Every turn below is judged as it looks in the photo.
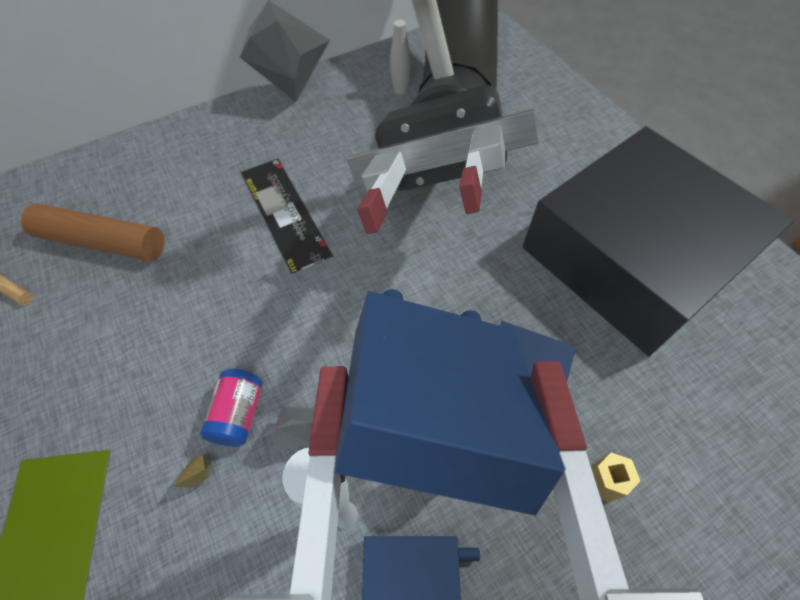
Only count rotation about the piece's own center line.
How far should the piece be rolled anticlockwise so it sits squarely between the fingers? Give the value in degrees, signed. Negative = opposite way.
18

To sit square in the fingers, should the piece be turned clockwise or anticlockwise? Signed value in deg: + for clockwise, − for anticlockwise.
-18
